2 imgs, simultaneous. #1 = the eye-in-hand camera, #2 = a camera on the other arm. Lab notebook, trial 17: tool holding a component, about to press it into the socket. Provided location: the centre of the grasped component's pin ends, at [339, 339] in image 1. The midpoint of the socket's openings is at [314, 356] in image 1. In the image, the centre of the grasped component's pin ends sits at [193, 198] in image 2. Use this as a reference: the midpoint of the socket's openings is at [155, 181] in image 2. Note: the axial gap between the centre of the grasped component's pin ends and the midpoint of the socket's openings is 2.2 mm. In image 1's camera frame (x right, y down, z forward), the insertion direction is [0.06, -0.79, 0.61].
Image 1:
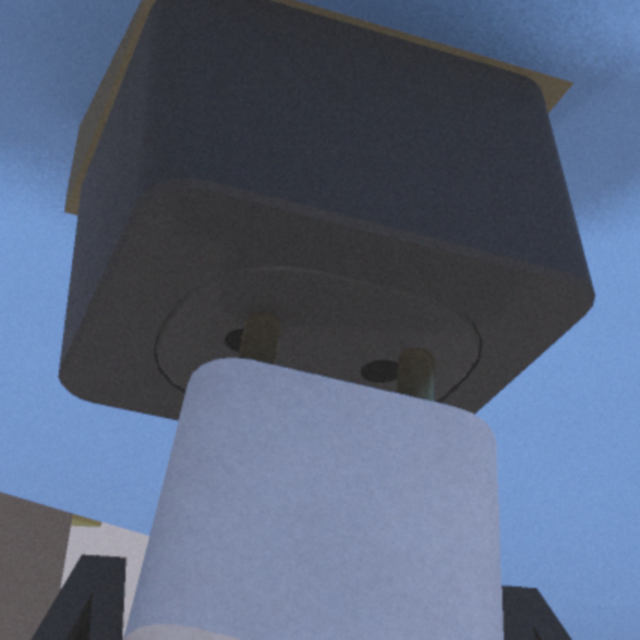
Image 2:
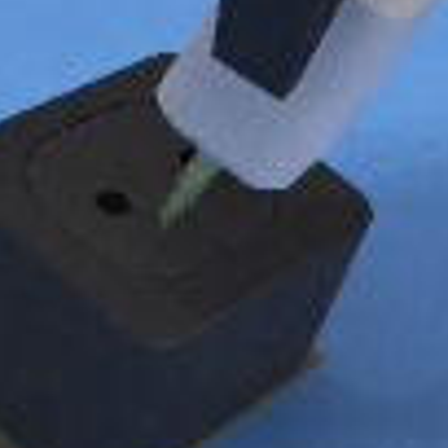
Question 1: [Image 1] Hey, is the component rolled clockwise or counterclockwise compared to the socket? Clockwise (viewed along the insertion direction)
counterclockwise
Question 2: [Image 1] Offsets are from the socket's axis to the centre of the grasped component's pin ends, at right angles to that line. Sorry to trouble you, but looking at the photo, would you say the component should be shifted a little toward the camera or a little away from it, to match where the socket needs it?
away
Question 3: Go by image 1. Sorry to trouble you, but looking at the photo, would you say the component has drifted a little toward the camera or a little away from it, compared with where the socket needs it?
toward
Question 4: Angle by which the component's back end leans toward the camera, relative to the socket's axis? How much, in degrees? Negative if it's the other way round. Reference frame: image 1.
11
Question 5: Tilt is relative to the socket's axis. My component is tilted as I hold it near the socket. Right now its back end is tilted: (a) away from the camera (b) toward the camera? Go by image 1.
b
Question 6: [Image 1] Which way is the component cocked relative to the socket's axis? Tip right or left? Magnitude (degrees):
7° right
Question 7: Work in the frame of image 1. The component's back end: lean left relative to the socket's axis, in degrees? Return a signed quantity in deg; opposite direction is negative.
7
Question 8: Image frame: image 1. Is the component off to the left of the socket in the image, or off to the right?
It's off to the right.
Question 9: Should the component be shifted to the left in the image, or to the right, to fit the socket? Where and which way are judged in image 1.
It should be shifted to the left.
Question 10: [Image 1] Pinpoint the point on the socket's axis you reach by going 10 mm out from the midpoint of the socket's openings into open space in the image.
[318, 423]
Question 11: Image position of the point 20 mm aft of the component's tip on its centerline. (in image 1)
[325, 466]
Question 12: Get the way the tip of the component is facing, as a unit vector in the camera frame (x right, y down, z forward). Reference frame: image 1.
[0.22, -0.65, 0.73]
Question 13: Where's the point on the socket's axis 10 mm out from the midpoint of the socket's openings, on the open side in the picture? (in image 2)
[172, 132]
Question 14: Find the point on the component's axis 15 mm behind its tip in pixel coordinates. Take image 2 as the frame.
[243, 127]
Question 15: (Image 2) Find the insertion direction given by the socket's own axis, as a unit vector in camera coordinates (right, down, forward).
[-0.33, 0.76, 0.57]
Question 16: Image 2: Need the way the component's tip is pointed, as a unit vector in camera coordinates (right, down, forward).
[-0.52, 0.73, 0.44]
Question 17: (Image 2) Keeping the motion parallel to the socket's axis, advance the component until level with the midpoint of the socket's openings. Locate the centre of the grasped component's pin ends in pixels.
[189, 209]
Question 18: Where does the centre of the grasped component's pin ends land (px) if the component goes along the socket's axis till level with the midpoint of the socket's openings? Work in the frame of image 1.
[338, 325]
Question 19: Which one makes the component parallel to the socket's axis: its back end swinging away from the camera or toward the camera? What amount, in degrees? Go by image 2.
7° toward
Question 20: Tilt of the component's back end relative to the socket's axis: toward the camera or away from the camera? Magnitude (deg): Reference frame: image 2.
7° away
